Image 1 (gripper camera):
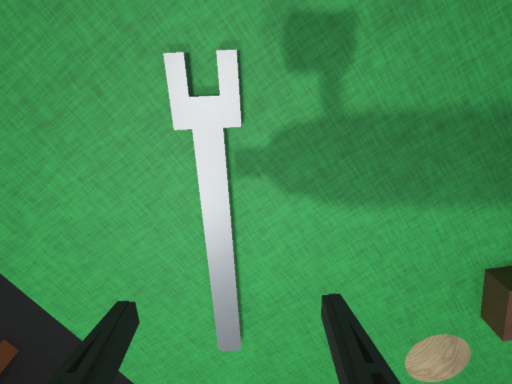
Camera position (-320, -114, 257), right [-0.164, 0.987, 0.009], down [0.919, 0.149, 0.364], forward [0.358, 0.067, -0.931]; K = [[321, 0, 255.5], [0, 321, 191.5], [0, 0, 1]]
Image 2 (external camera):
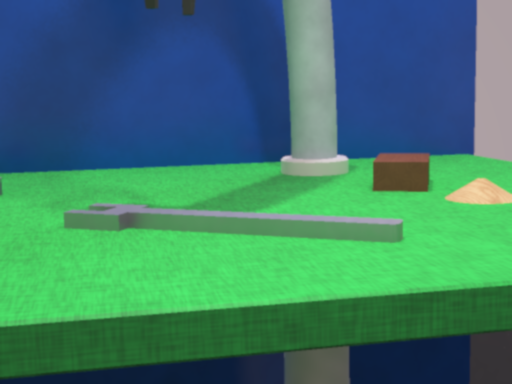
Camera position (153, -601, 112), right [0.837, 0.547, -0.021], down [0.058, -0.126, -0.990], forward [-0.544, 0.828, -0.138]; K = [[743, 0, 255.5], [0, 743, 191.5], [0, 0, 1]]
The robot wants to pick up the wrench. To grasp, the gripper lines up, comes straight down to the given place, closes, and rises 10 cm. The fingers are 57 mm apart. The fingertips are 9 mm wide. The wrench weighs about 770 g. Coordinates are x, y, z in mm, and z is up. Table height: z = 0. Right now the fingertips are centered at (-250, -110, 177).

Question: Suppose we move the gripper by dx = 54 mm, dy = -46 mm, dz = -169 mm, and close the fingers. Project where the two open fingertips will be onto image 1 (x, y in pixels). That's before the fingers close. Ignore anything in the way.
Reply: (147, 213) and (214, 211)

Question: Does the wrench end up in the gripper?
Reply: No

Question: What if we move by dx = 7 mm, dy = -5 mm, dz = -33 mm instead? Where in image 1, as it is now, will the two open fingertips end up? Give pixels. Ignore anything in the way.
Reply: (151, 265) and (289, 260)
